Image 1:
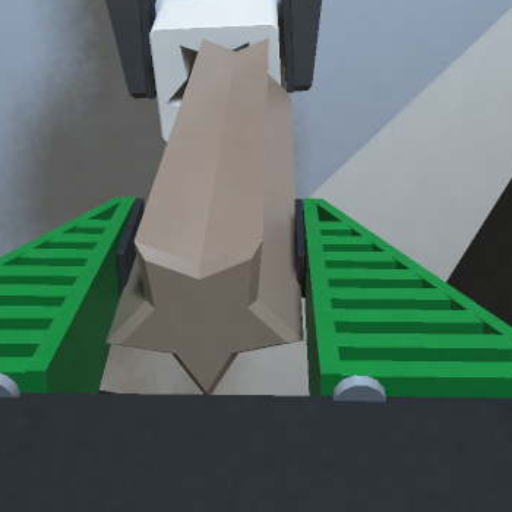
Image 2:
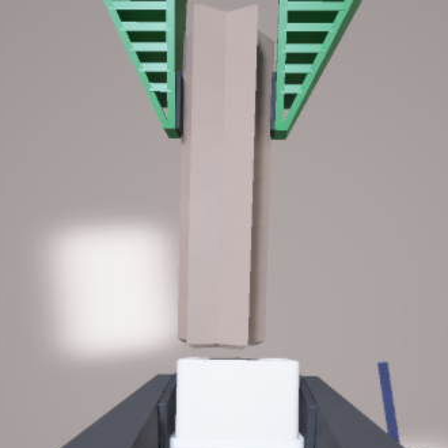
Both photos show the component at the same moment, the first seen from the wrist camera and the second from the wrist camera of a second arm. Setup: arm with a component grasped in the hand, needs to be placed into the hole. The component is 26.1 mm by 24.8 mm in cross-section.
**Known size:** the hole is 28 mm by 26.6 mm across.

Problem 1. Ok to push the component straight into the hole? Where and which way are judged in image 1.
Not yet. Tilt the component's rear end 6° farther from the camera, pivoting on its tip. Move the component 5 mm left and 5 mm farther from the camera. Then guide it straight in.
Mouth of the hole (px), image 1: (218, 86)
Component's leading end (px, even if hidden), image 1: (237, 79)
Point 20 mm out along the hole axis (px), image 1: (213, 126)
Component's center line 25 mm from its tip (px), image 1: (231, 120)
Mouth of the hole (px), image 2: (238, 359)
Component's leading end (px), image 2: (220, 345)
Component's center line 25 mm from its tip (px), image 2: (222, 257)
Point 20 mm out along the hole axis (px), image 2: (239, 291)
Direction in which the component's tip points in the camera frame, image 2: [-0.03, 1.00, 0.06]
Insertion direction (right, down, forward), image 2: [-0.02, 1.00, -0.05]
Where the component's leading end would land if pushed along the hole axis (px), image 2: (219, 359)
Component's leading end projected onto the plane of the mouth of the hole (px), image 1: (238, 72)
